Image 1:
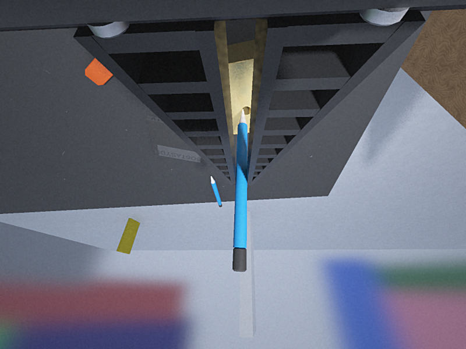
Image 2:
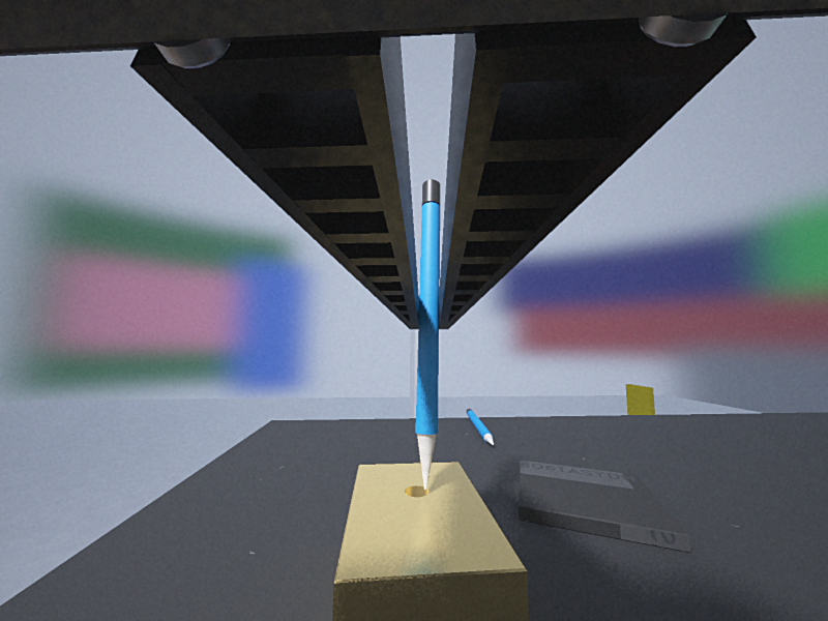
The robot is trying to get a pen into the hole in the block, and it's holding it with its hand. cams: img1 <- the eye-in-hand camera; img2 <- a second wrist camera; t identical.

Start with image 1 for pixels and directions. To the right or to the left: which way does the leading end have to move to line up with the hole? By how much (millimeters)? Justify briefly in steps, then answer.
Leading end at (242, 109), hole at (246, 110)
Gap along the axis ≈ 2.3 mm
Pushed straight in, it lands at (242, 108)
Its miss has a component of 3.6 px to the left
Scale that way ≈ 1.03 px/mm
Offset = 3.6 / 1.03 = 3.5 mm
So: right, 3.5 mm
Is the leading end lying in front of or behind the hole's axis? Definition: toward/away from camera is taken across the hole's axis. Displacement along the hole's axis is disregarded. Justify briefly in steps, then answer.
Image 1: leading end at (242, 109), hole at (246, 110)
Image 2: leading end at (425, 488), hole at (416, 491)
Let g be the gap along the axis, d the offset away from image 1's camera, and s the offset to the right in image 1
s ≈ -3.5 mm
In image 1 it looks -1.1 mm out along the axis: 0.58 g + 0.81 d + 0.01 s = -1.1
In image 2 it looks 0.9 mm out along the axis: 0.91 g + 0.41 d + 0.01 s = 0.9
Solving: g = 2.4 mm, d = -3.0 mm
So: in front
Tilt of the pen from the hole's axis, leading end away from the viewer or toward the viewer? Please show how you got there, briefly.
If it were straight, the pen would be seen about 35° from end-on
It's seen about 44° from end-on
Its rear end leans 44 - 35 = 9° away from the viewer, so its leading end points toward the viewer
So: toward
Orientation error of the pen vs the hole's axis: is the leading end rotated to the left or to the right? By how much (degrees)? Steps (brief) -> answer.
Leading end at (242, 109)
50 mm back along its center line: (241, 154)
If it were straight, that would be at (242, 148)
The difference has a component of 1.1 px to the left
At about 1.23 px/mm, that's 1.1 / 1.23 = 0.9 mm
Its rear end leans asin(0.9 / 50) = 1° that way, so its leading end points to the right
So: right, 1°
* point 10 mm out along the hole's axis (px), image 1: (246, 117)
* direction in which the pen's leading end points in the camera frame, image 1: [0.04, -0.90, 0.43]
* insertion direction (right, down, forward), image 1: [0.03, -0.83, 0.56]
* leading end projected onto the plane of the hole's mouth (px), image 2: (425, 495)
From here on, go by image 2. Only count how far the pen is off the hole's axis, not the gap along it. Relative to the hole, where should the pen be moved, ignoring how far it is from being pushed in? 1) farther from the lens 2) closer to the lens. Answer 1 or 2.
1
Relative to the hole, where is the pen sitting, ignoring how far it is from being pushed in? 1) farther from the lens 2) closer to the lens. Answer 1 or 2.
2
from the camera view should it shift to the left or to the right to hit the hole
to the left
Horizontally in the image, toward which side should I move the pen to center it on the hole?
The left.
